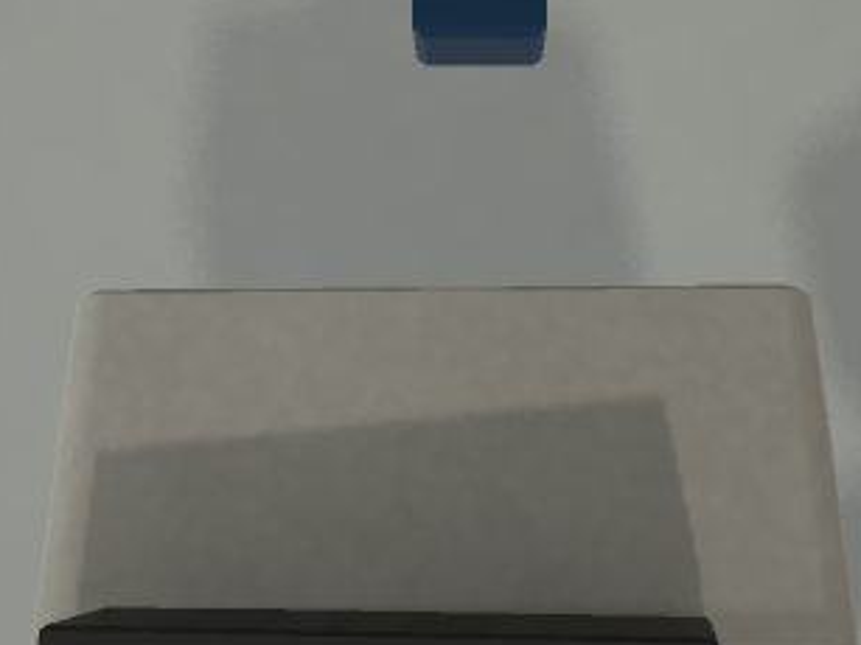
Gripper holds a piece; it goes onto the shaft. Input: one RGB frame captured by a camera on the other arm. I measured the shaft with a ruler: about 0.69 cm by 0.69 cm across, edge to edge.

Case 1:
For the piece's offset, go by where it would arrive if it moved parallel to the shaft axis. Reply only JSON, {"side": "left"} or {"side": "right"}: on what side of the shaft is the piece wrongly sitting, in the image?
{"side": "left"}
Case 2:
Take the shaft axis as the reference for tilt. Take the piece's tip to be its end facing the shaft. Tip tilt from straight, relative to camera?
18° away from the camera.
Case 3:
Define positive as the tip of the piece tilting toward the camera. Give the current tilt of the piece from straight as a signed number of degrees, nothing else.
-18
